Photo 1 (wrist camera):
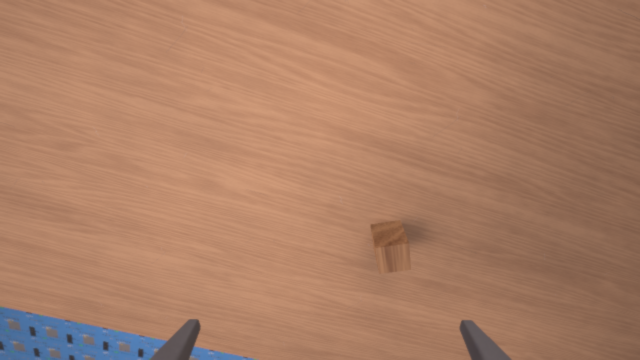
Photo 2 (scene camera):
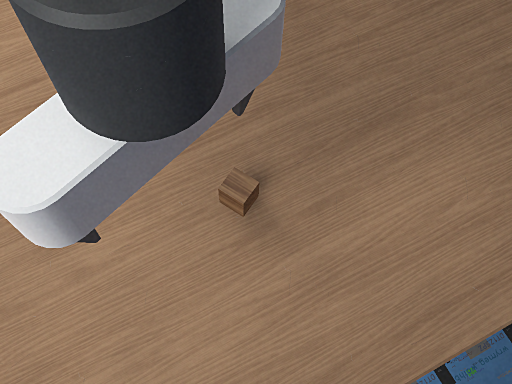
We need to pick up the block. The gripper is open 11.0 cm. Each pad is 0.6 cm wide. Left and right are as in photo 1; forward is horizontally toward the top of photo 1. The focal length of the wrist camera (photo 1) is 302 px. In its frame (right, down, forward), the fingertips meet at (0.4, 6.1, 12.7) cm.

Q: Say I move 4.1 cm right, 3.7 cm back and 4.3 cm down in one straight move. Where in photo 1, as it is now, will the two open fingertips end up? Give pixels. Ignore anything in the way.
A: (304, 302) and (487, 303)

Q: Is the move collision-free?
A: Yes

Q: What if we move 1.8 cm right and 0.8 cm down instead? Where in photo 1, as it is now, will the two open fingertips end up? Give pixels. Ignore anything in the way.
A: (247, 308) and (495, 308)

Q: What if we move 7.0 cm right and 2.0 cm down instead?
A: (359, 288) and (592, 289)

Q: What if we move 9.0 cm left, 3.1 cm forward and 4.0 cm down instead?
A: (40, 209) and (257, 207)

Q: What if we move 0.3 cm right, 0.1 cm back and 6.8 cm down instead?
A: (245, 230) and (421, 229)

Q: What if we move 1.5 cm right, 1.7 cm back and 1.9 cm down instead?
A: (248, 313) and (467, 314)

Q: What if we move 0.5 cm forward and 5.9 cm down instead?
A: (235, 230) and (422, 229)
